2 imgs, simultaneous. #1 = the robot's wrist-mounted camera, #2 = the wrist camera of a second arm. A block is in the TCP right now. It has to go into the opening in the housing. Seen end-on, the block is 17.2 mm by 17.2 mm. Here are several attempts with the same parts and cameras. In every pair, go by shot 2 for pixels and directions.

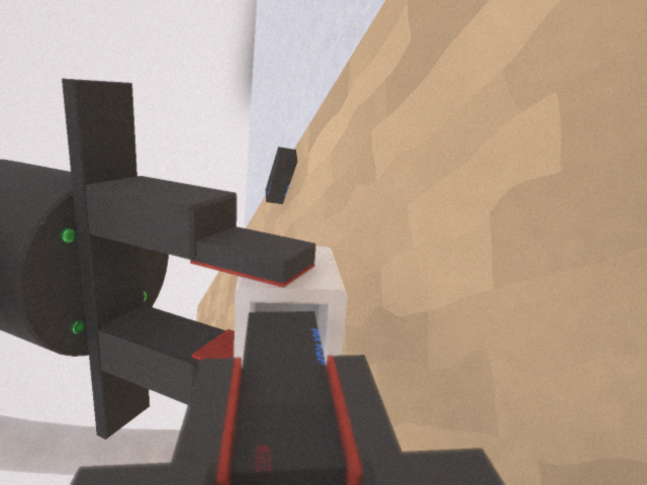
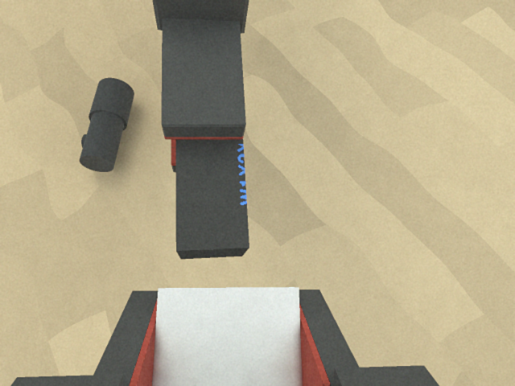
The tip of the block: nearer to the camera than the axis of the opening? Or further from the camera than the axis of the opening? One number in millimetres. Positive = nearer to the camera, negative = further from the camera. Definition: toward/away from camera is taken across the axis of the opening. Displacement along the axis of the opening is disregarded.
2.6

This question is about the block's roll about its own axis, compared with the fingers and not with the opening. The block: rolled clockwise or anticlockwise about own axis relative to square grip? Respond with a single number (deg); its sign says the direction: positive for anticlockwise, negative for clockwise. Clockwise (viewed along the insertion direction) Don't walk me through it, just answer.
0.0

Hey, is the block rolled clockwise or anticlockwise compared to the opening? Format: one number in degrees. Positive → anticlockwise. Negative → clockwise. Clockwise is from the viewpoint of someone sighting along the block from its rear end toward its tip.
1.8

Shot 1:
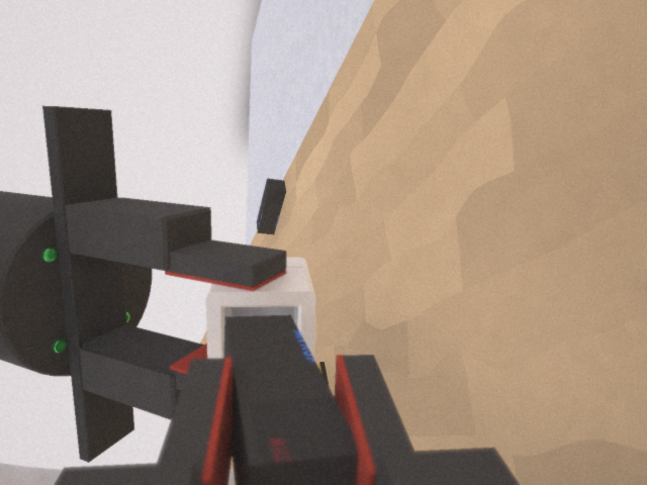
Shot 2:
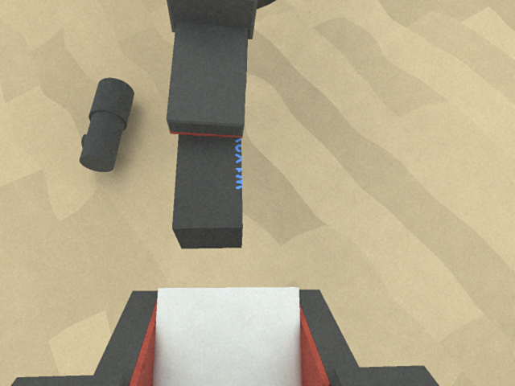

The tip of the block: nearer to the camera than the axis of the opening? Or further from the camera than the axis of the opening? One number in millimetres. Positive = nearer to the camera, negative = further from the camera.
0.9

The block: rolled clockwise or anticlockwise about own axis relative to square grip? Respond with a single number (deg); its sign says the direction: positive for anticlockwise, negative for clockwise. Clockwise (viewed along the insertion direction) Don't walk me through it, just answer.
-2.6

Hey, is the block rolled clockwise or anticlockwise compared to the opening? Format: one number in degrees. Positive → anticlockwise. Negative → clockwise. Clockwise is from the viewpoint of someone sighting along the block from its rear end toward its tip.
-2.7

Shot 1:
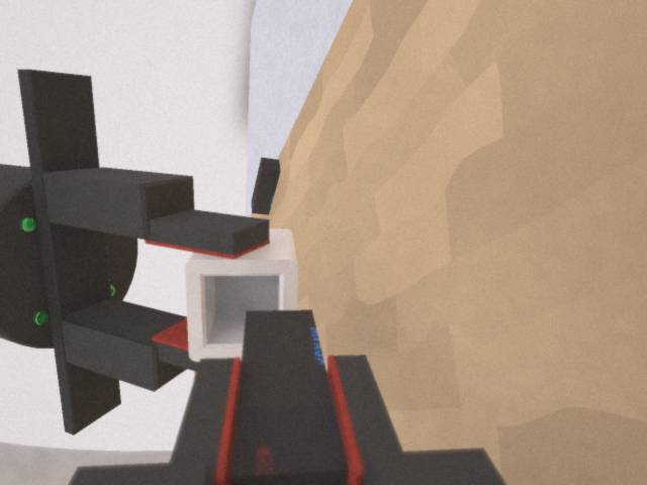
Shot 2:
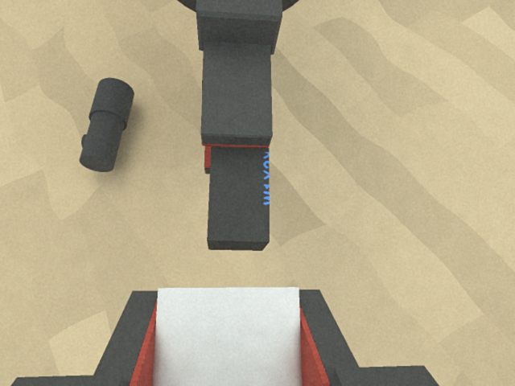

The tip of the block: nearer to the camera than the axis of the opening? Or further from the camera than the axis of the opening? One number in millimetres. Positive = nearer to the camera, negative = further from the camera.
-10.4

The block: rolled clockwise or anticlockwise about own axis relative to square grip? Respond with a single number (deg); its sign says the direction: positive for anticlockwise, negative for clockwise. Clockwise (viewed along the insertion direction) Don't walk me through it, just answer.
0.0

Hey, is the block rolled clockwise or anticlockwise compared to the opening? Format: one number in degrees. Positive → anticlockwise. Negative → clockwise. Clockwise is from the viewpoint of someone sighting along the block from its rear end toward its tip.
0.0

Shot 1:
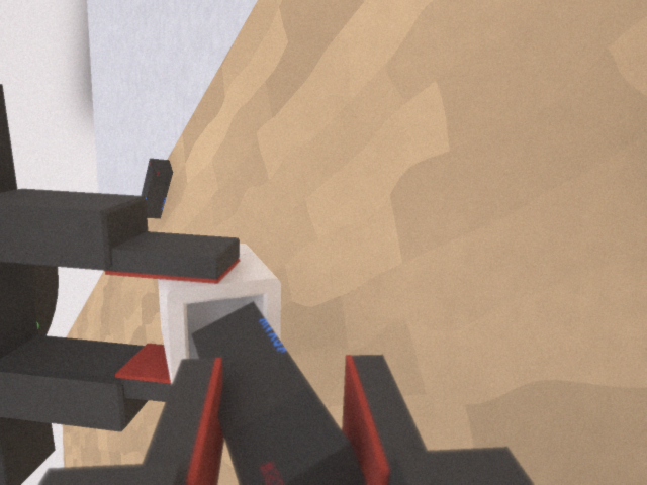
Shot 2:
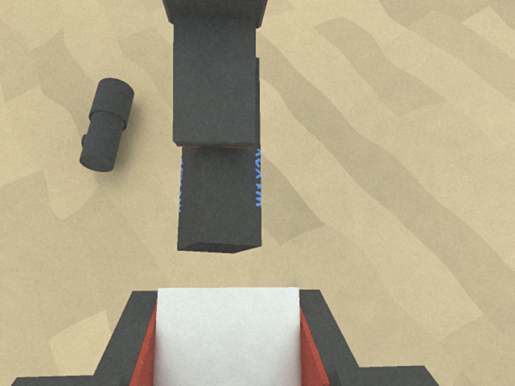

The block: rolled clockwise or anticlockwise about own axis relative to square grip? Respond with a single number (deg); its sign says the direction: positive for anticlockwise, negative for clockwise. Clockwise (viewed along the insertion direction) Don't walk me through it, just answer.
22.7

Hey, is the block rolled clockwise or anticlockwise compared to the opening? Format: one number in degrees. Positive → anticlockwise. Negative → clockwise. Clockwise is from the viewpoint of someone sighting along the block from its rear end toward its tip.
22.8
